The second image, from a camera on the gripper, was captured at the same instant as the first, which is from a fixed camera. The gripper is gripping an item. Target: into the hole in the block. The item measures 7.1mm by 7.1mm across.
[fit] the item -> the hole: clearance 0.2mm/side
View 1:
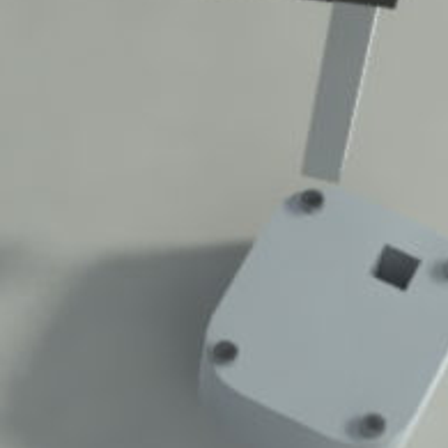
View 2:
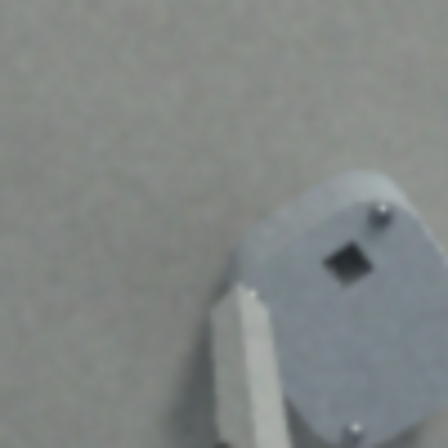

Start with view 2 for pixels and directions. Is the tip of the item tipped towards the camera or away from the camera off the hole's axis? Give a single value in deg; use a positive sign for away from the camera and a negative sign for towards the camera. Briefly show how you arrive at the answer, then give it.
If it were straight, the item would be seen about 24° from end-on
It's seen about 24° from end-on
Its rear end leans 24 - 24 = 0°
So: 0
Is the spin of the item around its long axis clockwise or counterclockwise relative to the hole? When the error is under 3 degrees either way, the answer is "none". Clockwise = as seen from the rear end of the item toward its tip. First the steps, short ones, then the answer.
Across its tip, its midline runs from [225, 321] to [252, 295]
Matched to the hole, that would run from [222, 318] to [255, 297]
So it's rolled about 13° counterclockwise
So: Counterclockwise
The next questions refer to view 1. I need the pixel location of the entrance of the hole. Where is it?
[395, 267]
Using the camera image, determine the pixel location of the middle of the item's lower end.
[323, 163]
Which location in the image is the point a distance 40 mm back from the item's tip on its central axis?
[348, 42]
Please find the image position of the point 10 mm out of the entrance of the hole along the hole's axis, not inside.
[403, 241]
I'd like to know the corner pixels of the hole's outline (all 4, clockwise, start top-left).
[385, 243], [422, 260], [405, 291], [368, 274]
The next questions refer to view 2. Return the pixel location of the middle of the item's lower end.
[238, 308]
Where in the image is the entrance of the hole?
[348, 265]
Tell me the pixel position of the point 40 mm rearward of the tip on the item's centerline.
[251, 416]
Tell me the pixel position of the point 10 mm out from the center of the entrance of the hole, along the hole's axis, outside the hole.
[356, 286]
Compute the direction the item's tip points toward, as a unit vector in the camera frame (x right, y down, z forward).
[-0.10, -0.21, 0.97]
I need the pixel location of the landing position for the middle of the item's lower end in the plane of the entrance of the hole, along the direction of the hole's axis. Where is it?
[236, 289]
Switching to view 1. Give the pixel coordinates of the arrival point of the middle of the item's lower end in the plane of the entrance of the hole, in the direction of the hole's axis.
[318, 187]
